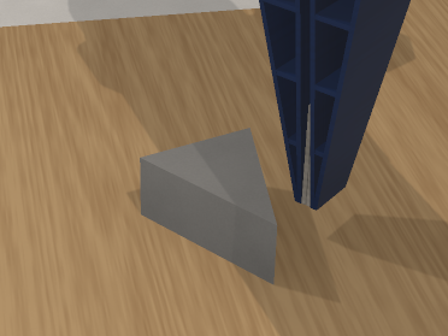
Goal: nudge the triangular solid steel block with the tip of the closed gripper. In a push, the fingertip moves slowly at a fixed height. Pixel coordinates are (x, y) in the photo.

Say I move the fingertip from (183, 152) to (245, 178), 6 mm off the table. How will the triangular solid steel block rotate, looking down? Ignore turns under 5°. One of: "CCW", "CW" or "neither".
CW
